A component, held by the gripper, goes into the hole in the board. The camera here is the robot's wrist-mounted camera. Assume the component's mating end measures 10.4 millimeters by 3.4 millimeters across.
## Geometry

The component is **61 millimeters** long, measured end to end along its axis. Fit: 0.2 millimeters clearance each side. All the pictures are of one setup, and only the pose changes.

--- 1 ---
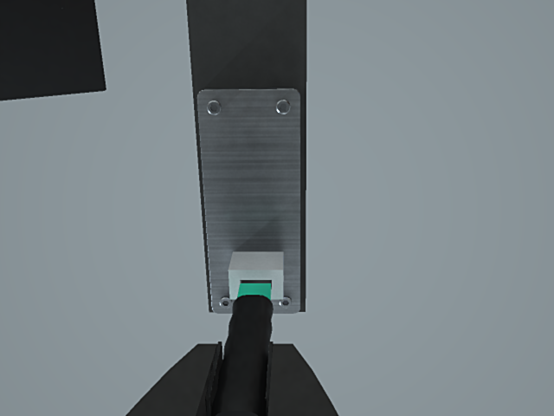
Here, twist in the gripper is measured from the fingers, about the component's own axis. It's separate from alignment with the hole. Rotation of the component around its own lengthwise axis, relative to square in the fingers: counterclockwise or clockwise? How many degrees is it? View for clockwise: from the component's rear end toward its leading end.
0 degrees
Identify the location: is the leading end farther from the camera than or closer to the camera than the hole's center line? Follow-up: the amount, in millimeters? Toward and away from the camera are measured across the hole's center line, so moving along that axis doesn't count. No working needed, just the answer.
0 mm
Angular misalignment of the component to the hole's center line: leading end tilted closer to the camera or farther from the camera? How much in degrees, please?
0 degrees
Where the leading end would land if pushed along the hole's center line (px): (256, 284)
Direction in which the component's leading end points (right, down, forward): [0.01, -0.35, 0.94]

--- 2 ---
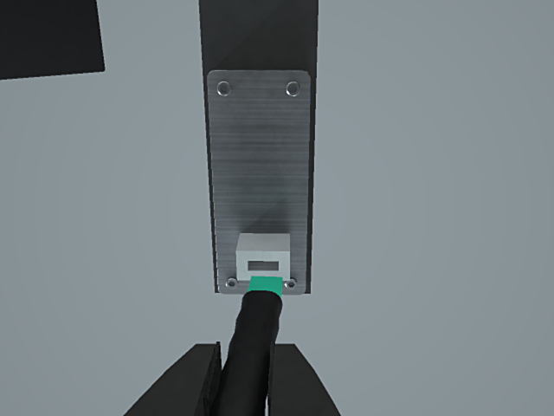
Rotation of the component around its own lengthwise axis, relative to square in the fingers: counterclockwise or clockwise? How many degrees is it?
0 degrees
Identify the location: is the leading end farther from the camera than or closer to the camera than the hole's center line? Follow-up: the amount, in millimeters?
2 mm farther
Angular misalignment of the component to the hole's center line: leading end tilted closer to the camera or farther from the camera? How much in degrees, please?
3 degrees closer
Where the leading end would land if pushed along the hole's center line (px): (267, 271)
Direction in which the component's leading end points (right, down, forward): [0.09, -0.42, 0.90]

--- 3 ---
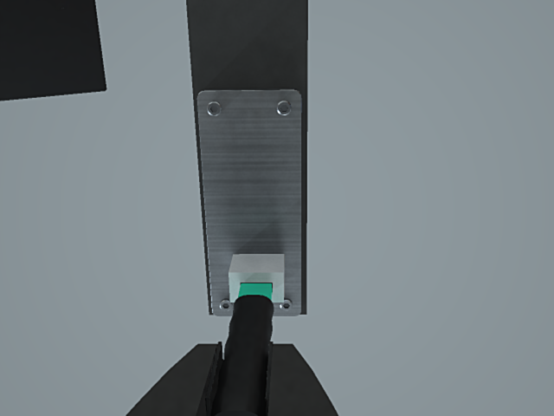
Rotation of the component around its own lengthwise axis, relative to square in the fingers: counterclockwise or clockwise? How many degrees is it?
0 degrees
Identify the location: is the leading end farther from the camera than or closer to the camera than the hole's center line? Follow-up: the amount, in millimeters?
0 mm
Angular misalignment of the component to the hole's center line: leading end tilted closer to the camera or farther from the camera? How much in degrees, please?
0 degrees
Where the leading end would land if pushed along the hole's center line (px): (256, 287)
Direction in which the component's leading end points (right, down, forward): [0.02, -0.35, 0.94]

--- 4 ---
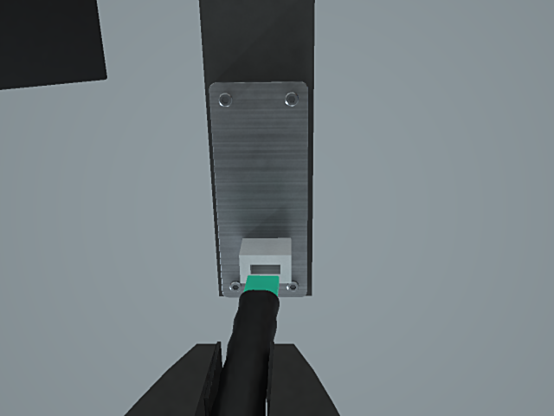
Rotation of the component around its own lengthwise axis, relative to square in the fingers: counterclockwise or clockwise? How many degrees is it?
0 degrees
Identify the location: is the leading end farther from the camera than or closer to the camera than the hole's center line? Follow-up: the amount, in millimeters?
2 mm closer
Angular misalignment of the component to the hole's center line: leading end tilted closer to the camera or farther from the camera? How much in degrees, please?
4 degrees closer
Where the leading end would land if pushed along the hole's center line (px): (265, 263)
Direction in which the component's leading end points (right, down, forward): [0.07, -0.42, 0.90]

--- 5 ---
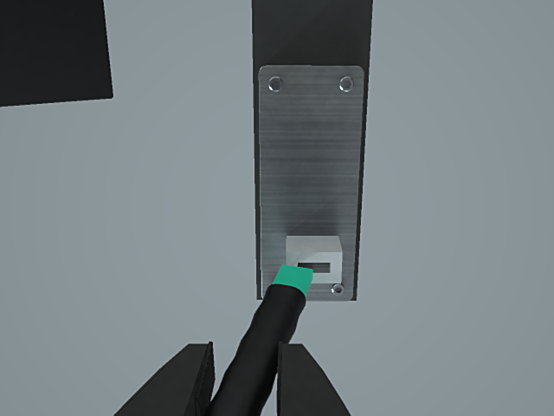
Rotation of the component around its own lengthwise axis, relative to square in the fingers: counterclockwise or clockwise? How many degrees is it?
2 degrees counterclockwise
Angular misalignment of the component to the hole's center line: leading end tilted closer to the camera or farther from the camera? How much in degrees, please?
13 degrees closer
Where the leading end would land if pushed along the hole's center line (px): (297, 268)
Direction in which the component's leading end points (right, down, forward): [0.30, -0.52, 0.80]
